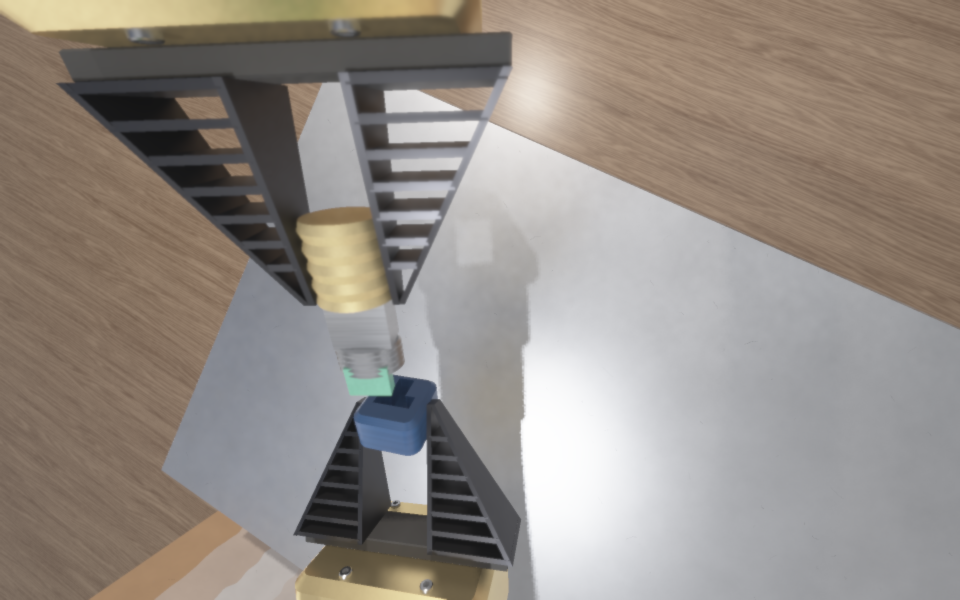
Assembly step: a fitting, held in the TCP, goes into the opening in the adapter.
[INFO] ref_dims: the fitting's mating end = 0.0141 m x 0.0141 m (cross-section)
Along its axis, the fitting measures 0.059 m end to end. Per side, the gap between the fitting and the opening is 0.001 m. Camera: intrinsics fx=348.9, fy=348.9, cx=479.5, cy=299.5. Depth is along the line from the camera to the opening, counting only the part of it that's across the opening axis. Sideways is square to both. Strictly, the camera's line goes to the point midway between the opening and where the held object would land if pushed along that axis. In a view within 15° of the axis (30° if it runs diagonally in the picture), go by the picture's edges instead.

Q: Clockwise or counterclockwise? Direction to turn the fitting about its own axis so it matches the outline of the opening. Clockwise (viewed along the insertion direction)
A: Clockwise

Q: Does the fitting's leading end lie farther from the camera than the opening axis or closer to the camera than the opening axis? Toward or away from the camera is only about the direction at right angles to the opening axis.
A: Closer

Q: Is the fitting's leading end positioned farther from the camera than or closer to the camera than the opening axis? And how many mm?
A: 16.0 mm closer

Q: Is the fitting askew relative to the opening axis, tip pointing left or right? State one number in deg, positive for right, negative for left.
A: 0

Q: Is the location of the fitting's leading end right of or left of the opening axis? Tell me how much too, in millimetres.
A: 7.3 mm left

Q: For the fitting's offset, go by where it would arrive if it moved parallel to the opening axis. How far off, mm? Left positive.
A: 7.3 mm
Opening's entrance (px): (399, 391)
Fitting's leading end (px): (376, 381)
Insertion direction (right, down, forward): [0.03, 0.88, 0.47]
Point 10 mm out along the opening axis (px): (395, 373)
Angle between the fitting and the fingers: 0 degrees
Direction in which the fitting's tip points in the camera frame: [0.03, 0.88, 0.47]
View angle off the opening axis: 49 degrees
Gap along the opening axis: 21.0 mm
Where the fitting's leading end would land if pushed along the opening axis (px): (386, 424)
